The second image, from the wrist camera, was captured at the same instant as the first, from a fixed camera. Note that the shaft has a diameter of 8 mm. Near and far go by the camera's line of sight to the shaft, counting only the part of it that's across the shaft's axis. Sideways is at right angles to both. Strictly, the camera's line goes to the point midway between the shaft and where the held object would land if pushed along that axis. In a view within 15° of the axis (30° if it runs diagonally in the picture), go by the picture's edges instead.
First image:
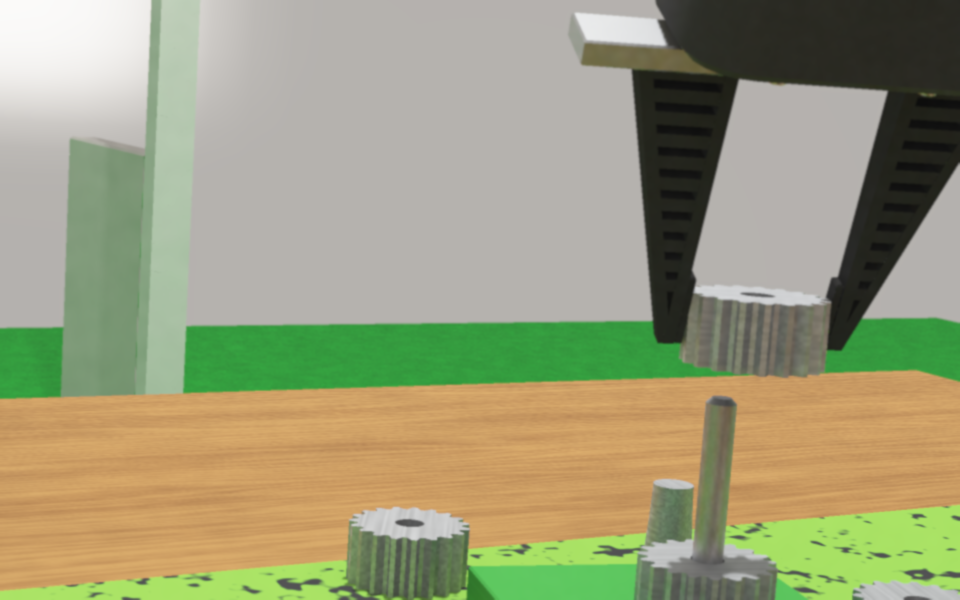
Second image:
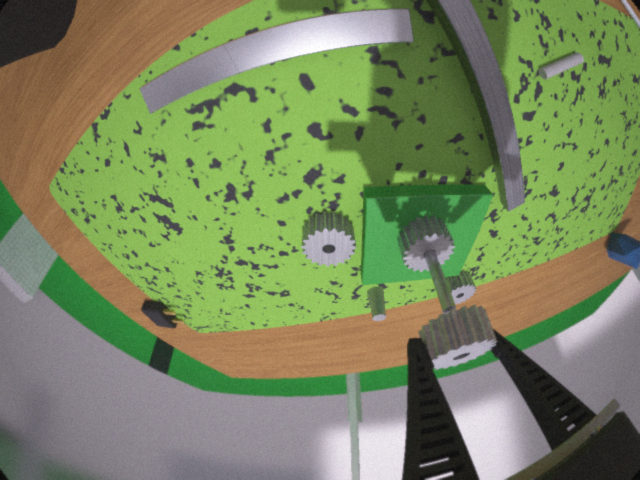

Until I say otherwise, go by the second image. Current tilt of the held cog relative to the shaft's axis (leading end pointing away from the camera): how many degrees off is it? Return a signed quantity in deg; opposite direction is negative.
0
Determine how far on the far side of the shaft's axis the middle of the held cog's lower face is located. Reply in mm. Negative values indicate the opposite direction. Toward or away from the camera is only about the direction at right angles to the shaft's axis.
-7.7
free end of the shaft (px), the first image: [721, 397]
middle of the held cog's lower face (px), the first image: [751, 364]
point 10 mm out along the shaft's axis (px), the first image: [725, 358]
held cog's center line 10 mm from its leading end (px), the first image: [754, 324]
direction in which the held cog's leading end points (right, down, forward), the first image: [-0.07, 0.99, 0.13]
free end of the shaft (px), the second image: [450, 312]
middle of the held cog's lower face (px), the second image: [452, 324]
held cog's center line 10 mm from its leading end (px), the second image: [457, 342]
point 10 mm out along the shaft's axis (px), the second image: [455, 328]
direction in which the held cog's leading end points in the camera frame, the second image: [0.00, -0.70, 0.72]
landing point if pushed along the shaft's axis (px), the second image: [447, 307]
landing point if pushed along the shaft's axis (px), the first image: [747, 402]
